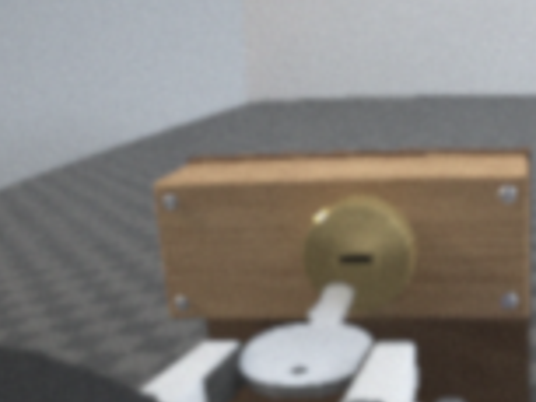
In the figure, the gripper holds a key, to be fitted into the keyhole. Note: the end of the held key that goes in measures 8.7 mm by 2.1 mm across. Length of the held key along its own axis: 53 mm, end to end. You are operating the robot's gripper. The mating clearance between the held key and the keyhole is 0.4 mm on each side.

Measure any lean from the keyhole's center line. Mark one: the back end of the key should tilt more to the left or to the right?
left

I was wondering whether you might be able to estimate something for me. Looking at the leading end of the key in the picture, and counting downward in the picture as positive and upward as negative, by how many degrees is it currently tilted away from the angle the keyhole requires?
-4°

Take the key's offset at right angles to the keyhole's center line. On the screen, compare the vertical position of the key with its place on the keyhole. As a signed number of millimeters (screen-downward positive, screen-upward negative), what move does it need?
-3.2 mm

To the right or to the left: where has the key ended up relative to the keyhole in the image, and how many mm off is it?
To the left, 2.5 mm
